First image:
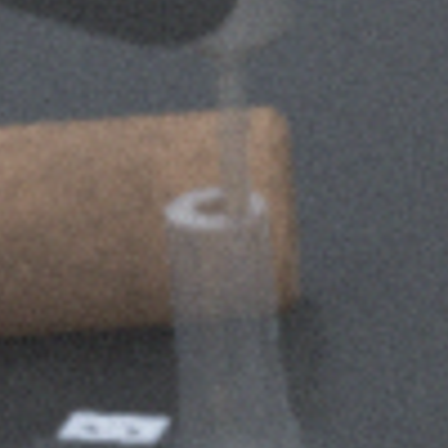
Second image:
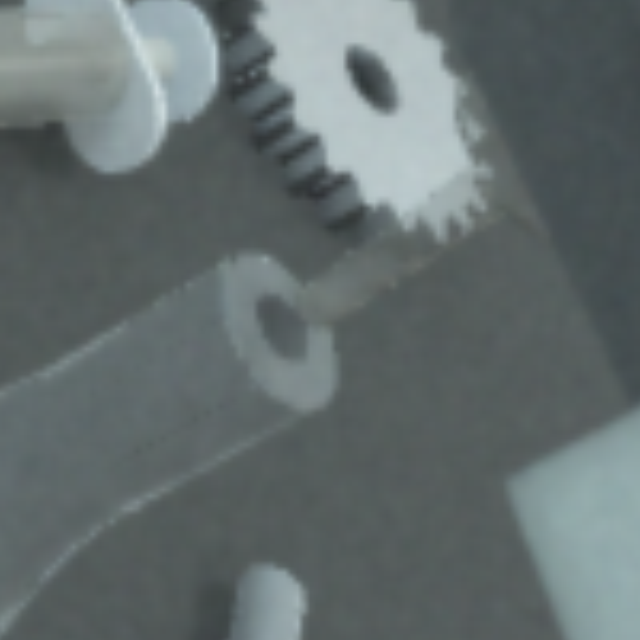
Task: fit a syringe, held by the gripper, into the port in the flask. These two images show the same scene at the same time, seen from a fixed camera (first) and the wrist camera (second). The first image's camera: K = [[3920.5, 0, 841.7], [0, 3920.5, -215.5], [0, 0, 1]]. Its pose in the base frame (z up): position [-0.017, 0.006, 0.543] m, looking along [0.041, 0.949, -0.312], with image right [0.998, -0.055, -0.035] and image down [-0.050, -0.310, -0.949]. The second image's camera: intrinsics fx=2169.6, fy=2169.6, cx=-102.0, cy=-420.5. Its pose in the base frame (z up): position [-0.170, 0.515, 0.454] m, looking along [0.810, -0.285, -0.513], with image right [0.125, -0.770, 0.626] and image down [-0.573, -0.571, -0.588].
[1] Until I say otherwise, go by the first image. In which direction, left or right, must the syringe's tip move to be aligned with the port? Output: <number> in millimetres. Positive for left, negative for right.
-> 2

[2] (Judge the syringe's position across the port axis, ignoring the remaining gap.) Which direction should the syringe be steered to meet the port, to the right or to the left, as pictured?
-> It should be steered to the left.

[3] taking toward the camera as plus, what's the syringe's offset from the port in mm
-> +3 mm

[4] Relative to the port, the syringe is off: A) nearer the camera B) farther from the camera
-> A

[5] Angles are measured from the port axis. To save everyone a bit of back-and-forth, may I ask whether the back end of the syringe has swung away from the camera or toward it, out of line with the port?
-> Away

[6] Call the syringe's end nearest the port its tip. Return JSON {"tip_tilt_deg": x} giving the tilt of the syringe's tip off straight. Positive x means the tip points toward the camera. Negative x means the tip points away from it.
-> {"tip_tilt_deg": 3.1}
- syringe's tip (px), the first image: (237, 213)
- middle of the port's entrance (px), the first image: (215, 206)
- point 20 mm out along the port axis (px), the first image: (200, 44)
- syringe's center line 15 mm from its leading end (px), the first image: (230, 87)
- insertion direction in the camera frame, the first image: [0.04, 0.95, 0.31]
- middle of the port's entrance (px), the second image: (282, 327)
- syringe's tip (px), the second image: (310, 310)
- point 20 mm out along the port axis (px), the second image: (498, 203)
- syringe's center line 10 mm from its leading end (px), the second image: (407, 244)
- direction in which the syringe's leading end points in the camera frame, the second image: [-0.58, 0.64, 0.51]
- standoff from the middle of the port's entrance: 0 mm
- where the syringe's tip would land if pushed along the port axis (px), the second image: (308, 312)
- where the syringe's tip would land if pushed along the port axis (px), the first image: (237, 215)
